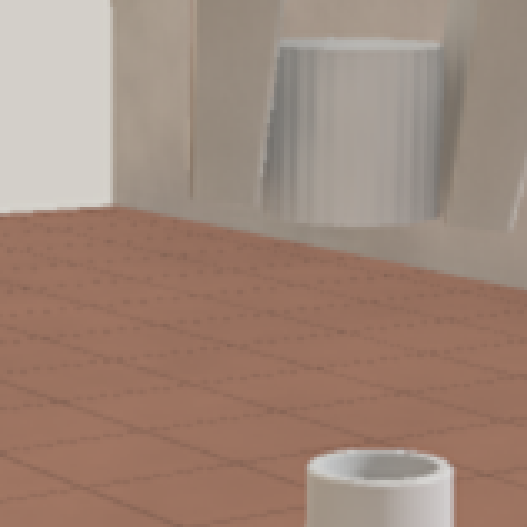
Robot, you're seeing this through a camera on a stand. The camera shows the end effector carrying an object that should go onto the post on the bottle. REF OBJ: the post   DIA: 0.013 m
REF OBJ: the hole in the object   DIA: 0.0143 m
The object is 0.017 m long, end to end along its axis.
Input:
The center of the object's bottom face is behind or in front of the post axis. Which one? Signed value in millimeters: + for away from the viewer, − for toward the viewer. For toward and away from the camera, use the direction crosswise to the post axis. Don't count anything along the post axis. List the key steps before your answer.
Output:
Lower end at (350, 213), post at (379, 465)
Gap along the axis ≈ 18.4 mm
Pushed straight on, it lands at (348, 391)
Its miss has a component of 73.5 px away from the viewer
Scale that way ≈ 2.29 px/mm
Offset = 73.5 / 2.29 = 32.1 mm
Answer: +32.1
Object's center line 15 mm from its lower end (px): (353, 64)
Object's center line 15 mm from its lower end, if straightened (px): (353, 64)
